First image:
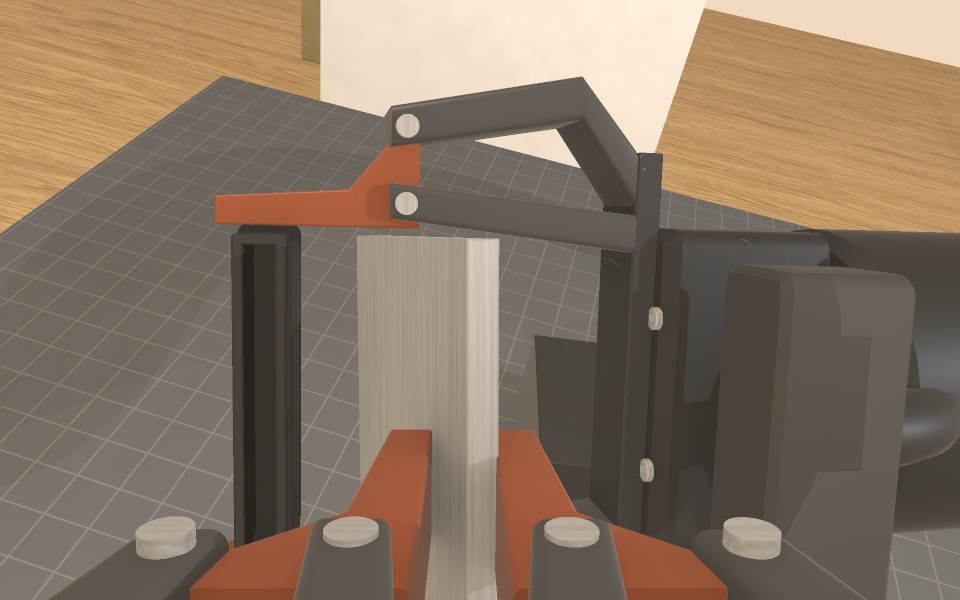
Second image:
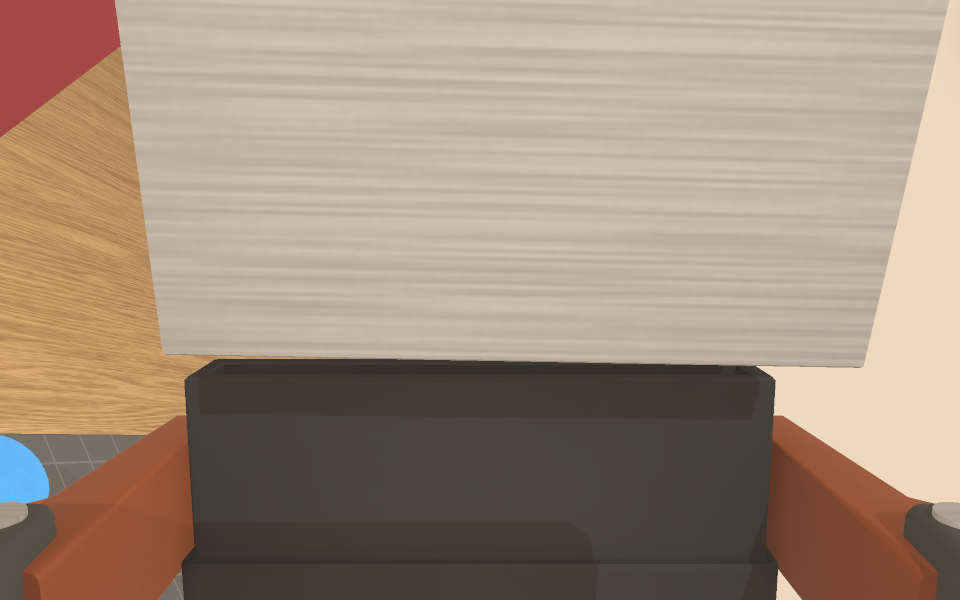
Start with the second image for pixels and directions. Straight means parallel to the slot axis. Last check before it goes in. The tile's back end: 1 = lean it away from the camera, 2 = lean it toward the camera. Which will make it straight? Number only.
1

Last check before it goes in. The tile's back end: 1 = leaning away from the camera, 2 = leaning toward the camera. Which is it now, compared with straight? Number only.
2

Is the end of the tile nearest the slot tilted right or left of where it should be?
left

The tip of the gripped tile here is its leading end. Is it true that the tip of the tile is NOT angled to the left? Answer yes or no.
no

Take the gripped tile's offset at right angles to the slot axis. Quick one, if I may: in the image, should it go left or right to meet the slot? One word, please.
left

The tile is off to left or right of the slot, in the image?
Right

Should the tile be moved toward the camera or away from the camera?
away from the camera
